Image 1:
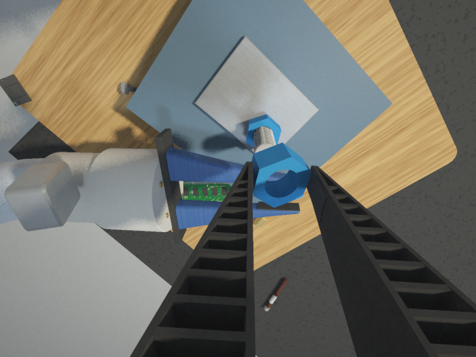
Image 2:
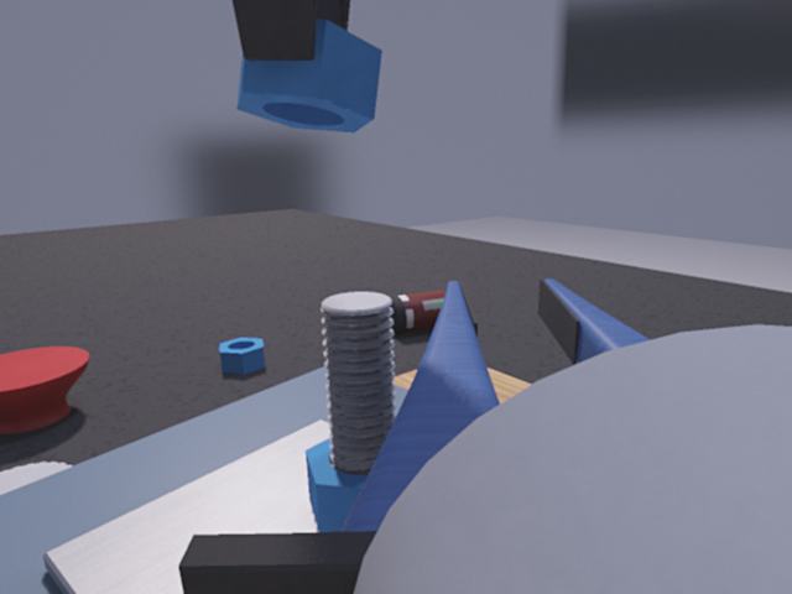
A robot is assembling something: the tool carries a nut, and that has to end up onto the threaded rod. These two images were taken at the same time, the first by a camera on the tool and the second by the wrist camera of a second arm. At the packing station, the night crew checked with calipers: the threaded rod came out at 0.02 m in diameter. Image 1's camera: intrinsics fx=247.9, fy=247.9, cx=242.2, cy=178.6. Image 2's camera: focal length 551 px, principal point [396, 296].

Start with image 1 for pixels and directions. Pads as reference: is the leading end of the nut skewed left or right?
Left
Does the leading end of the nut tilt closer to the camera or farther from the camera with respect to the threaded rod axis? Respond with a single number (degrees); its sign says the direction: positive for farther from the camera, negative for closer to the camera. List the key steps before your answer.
Leading end at [274, 167]
10 mm back along its center line: [278, 177]
If it were straight, that would be at [275, 175]
The difference has a component of 2.6 px farther from the camera
At about 1.46 px/mm, that's 2.6 / 1.46 = 1.8 mm
Its rear end leans asin(1.8 / 10) = 10° that way, so its leading end points closer to the camera
So: -10
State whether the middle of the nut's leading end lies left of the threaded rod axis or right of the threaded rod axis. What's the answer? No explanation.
Right
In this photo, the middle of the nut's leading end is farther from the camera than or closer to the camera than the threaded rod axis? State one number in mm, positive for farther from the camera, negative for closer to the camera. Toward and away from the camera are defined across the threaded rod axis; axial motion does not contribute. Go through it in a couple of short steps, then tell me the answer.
Image 1: leading end at [274, 167], threaded rod at [266, 154]
Image 2: leading end at [303, 114], threaded rod at [356, 300]
Let g be the gap along the axis, d the offset away from image 1's camera, and s the offset to the right in image 1
s ≈ 4.4 mm
In image 1 it looks 9.0 mm out along the axis: 0.39 g + 0.92 d - 0.02 s = 9.0
In image 2 it looks 47.8 mm out along the axis: 0.97 g + 0.03 d + 0.26 s = 47.8
Solving: g = 48.4 mm, d = -10.7 mm
So: -10.7
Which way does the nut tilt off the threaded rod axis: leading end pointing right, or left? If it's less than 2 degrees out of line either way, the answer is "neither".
Left
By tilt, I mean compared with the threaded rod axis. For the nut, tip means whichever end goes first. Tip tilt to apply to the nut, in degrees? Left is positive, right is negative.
-9°
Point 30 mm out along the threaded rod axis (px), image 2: [351, 188]
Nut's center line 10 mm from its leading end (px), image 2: [308, 74]
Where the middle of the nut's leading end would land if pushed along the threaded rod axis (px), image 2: [316, 299]
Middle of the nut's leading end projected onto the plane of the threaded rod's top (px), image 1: [269, 141]
